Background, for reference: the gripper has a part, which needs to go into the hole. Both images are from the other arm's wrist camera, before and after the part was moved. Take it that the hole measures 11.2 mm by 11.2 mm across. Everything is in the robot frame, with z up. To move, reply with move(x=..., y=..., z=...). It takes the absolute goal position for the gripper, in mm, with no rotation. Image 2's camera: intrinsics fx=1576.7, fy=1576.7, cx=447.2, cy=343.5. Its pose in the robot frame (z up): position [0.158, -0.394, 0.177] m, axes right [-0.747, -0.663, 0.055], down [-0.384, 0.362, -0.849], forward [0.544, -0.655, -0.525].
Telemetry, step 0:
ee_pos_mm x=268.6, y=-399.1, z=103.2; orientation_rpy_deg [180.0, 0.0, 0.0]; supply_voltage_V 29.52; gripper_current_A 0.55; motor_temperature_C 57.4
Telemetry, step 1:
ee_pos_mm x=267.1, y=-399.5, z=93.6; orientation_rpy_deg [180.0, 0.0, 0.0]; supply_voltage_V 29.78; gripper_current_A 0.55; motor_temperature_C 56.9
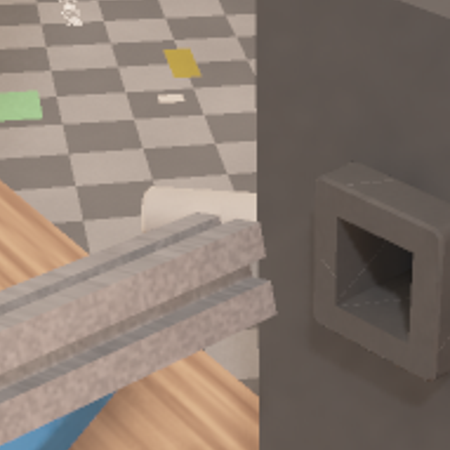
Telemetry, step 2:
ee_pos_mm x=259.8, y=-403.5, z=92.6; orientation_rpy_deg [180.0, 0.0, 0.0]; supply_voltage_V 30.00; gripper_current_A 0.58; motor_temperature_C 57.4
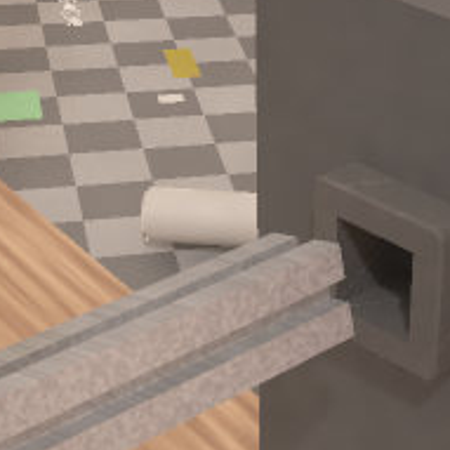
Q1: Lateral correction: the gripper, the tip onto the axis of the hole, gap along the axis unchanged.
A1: move(x=259.4, y=-403.5, z=89.9)
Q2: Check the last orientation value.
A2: [180.0, 0.0, 0.0]
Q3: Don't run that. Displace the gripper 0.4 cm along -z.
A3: move(x=259.8, y=-403.5, z=88.6)
